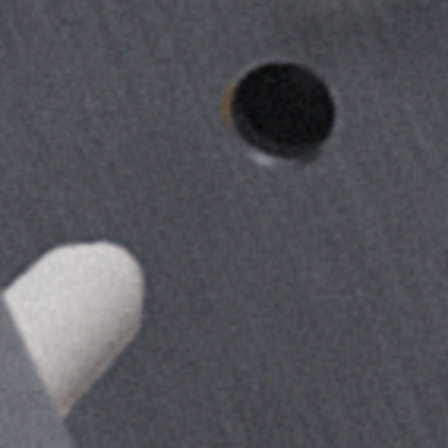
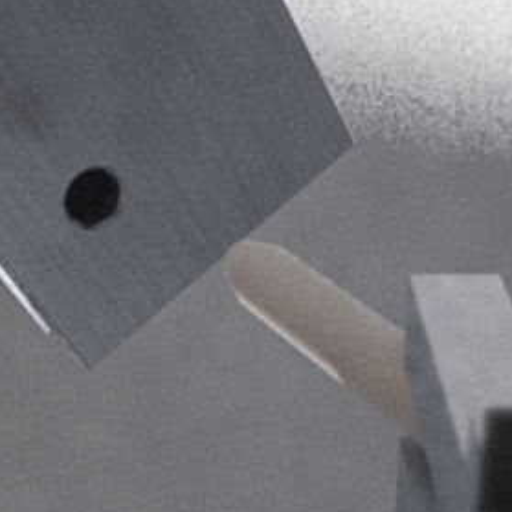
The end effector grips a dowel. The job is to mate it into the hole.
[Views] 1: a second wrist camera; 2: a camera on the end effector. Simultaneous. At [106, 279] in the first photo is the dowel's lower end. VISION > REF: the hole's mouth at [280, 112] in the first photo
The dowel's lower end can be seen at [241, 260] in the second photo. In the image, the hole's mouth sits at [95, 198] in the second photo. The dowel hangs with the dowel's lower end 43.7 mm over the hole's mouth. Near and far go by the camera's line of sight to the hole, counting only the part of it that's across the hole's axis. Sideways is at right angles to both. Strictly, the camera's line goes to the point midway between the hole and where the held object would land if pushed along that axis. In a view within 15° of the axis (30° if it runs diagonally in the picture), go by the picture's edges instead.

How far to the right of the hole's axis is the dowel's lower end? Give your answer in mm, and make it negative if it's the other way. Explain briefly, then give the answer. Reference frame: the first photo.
Tip at [106, 279], hole at [280, 112]
Gap along the axis ≈ 43.7 mm
Pushed straight in, it lands at [223, 128]
Its miss has a component of 54.2 px left
Scale that way ≈ 9.47 px/mm
Offset = 54.2 / 9.47 = 5.7 mm
So: -5.7
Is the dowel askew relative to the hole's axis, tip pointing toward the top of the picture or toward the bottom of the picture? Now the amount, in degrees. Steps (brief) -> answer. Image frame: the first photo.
Tip at [106, 279]
10 mm back along its center line: [70, 315]
If it were straight, that would be at [72, 322]
The difference has a component of 5.8 px toward the top of the picture
At about 10.07 px/mm, that's 5.8 / 10.07 = 0.6 mm
Its rear end leans asin(0.6 / 10) = 3° that way, so its tip points toward the bottom of the picture
So: Down, 3 degrees
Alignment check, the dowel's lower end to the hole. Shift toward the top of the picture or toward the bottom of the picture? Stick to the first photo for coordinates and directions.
Up
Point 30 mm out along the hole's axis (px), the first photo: [209, 210]
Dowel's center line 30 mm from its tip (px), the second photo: [357, 346]
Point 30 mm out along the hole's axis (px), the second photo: [169, 255]
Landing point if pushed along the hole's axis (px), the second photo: [122, 177]
